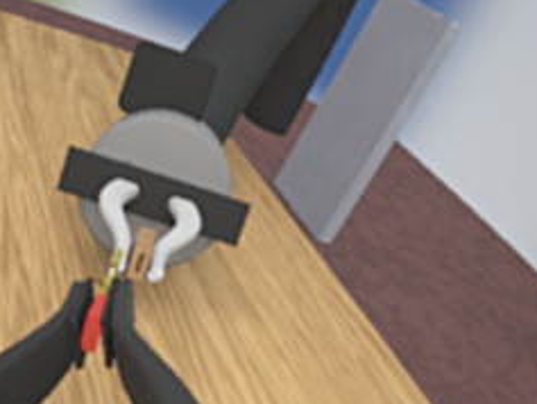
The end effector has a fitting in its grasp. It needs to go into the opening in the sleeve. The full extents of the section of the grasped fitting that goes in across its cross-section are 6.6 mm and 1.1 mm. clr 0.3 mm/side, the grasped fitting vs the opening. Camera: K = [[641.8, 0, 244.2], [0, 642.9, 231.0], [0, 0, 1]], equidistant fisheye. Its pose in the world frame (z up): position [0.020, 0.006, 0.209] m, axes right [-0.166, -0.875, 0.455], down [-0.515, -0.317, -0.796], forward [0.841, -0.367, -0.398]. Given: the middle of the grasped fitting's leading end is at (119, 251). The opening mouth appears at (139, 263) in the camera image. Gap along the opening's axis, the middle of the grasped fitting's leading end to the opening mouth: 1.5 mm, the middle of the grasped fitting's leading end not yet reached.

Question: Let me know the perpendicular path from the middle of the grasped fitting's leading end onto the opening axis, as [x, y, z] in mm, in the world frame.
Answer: [-1.7, -7.2, -1.3]
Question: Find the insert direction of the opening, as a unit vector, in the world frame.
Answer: [0.96, -0.19, -0.20]
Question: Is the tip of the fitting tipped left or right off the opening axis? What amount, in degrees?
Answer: 0°
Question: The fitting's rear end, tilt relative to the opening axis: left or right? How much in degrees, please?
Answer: 0°
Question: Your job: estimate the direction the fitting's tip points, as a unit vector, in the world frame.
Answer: [0.96, -0.20, -0.20]
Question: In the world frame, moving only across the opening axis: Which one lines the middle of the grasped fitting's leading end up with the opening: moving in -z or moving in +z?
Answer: -z
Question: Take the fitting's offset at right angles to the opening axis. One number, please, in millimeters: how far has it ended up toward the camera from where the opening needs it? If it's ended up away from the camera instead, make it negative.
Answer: +2.5 mm
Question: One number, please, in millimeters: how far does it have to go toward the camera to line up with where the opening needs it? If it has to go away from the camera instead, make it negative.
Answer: -2.5 mm
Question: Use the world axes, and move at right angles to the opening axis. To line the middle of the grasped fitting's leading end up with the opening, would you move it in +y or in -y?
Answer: -y
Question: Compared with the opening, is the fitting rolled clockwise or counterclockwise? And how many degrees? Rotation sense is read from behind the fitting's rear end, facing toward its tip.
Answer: Unclear from this view: probably between 12° clockwise and 16° counterclockwise. A closer look or another angle would help.
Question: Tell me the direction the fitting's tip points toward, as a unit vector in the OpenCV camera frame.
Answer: [-0.08, -0.27, 0.96]
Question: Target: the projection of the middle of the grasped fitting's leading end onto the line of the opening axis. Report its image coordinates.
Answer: (138, 265)
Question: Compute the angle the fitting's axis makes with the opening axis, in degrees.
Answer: 1°
